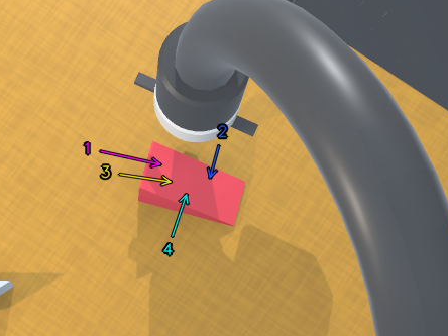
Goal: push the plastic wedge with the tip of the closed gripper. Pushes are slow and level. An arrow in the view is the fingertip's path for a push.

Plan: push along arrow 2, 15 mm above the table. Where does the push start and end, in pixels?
From [218, 145] to [210, 177]

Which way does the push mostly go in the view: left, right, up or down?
down

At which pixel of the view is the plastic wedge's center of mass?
[178, 183]

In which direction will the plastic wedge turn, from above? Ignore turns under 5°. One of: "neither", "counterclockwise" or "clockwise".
clockwise
